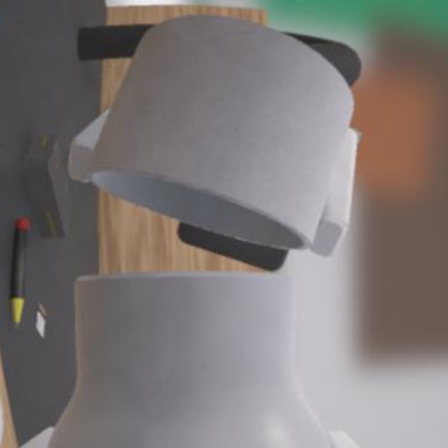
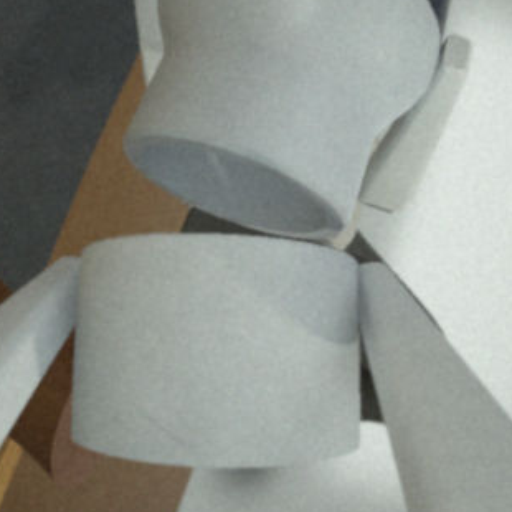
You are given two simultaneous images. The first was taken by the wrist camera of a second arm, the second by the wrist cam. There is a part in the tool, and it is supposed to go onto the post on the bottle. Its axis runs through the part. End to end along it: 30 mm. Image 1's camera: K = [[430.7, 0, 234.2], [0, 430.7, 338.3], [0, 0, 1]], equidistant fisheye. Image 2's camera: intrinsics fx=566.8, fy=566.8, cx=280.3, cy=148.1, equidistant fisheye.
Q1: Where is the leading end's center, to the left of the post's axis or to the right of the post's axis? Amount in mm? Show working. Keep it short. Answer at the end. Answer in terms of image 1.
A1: Leading end at (197, 212), post at (185, 276)
Gap along the axis ≈ 12.5 mm
Pushed straight on, it lands at (197, 276)
Its miss has a component of 12.1 px right
Scale that way ≈ 5.22 px/mm
Offset = 12.1 / 5.22 = 2.3 mm
So: 2.3 mm right
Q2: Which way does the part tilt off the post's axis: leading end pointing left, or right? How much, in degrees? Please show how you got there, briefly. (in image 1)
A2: Leading end at (197, 212)
20 mm back along its center line: (229, 121)
If it were straight, that would be at (198, 117)
The difference has a component of 30.8 px right
At about 5.0 px/mm, that's 30.8 / 5.0 = 6.2 mm
Its tail end leans asin(6.2 / 20) = 18° that way, so its leading end points left
So: 18° left
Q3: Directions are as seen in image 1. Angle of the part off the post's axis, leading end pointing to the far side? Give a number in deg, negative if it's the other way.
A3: 2
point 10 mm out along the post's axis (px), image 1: (185, 225)
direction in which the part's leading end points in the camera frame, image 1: [-0.31, 0.95, 0.10]
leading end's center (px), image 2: (219, 264)
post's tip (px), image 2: (231, 193)
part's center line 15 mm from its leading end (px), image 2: (216, 354)
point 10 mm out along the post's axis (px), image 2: (211, 246)
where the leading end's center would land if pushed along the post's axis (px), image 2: (244, 197)
